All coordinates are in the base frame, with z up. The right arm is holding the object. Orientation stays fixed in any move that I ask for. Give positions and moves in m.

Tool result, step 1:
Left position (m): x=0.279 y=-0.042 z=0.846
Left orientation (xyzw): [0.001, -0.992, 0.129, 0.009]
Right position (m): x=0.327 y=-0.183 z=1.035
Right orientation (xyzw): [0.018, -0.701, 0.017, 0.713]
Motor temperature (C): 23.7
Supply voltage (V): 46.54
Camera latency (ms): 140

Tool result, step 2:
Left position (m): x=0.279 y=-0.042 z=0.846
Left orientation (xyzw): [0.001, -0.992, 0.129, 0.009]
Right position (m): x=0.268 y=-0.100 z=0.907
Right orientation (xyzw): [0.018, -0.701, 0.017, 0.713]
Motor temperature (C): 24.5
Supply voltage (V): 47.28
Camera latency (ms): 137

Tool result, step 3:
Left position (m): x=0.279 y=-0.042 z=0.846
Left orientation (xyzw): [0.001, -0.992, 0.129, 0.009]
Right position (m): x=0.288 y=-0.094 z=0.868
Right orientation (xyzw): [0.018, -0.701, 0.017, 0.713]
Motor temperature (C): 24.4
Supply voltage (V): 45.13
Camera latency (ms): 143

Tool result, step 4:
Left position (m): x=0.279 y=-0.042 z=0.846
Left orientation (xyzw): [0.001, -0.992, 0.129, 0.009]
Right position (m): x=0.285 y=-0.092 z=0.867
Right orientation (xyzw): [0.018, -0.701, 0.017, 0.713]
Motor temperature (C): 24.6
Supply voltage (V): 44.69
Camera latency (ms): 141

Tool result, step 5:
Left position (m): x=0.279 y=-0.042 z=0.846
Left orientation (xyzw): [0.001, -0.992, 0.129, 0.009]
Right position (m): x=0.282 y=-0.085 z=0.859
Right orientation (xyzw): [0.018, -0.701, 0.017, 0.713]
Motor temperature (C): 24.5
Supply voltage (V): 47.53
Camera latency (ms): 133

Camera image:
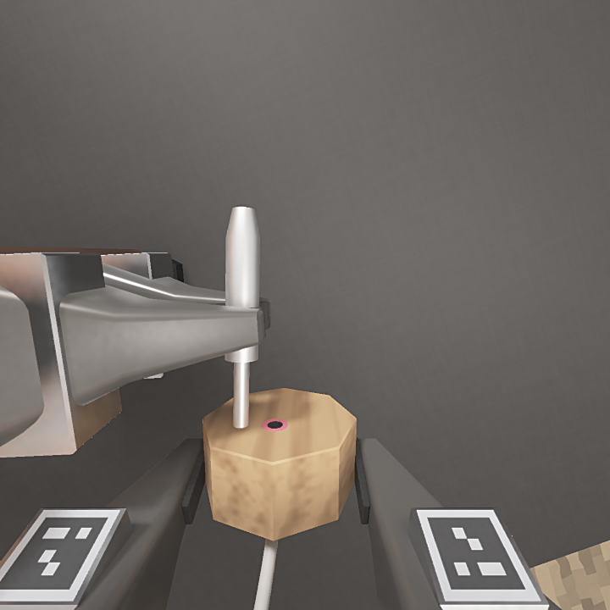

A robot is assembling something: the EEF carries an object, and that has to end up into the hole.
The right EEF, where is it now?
x=0.282 y=-0.085 z=0.859
